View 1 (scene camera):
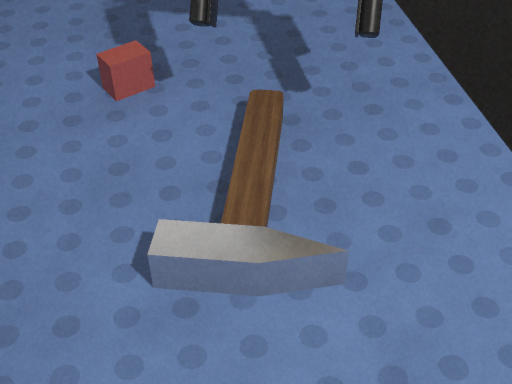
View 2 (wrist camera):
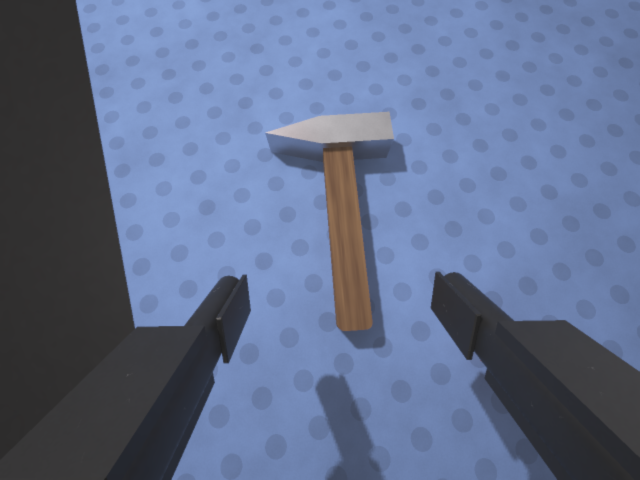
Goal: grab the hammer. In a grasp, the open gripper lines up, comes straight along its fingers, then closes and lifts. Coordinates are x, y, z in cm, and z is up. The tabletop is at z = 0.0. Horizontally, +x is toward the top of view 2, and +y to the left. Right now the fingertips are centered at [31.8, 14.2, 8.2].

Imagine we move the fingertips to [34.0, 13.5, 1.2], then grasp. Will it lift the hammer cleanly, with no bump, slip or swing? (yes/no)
no

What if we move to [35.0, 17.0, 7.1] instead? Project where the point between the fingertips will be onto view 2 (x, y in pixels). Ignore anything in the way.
[290, 237]

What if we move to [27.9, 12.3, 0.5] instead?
[360, 353]

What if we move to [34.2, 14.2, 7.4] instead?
[338, 249]

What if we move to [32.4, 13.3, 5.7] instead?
[352, 284]
